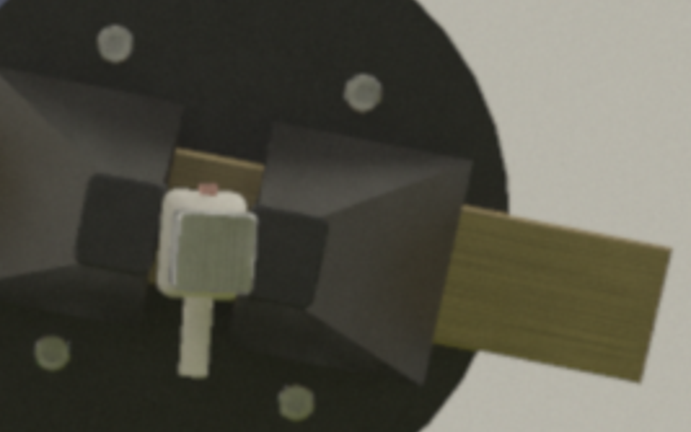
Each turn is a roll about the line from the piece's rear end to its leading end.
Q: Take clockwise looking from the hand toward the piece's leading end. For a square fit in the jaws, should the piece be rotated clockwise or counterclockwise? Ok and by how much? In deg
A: Counterclockwise, 8 deg
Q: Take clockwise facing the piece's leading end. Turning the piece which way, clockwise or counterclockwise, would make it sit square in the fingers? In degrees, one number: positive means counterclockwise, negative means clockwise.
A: -8
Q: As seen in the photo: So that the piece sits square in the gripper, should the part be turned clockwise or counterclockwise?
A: Clockwise
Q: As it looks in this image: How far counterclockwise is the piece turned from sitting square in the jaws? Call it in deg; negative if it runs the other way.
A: 8
